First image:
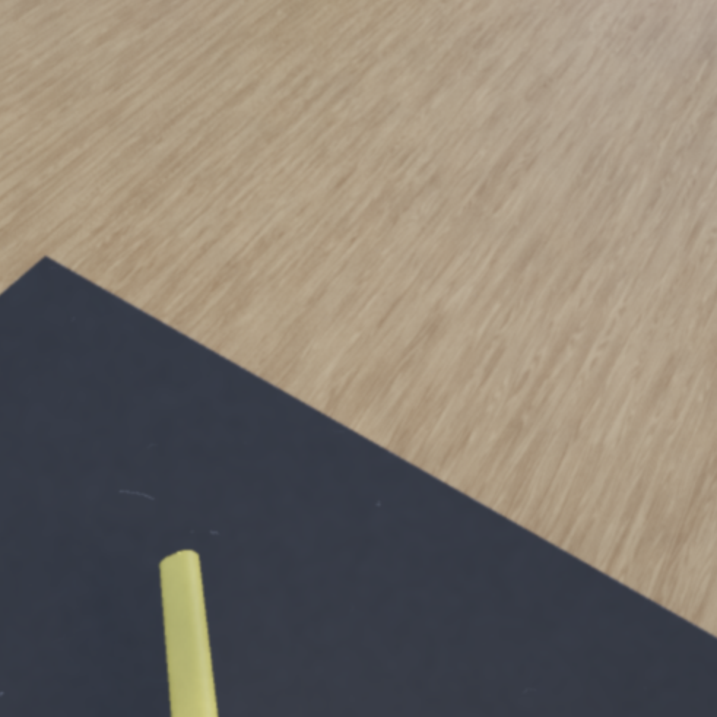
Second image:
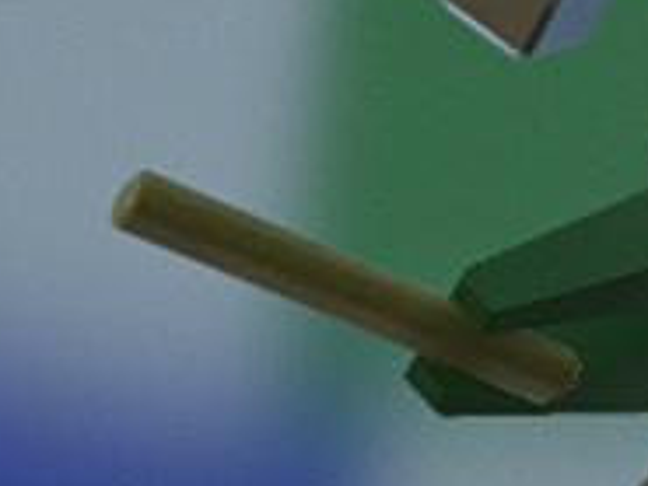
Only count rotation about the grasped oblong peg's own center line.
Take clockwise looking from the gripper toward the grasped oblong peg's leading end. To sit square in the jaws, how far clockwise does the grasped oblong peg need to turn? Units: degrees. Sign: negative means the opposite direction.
29
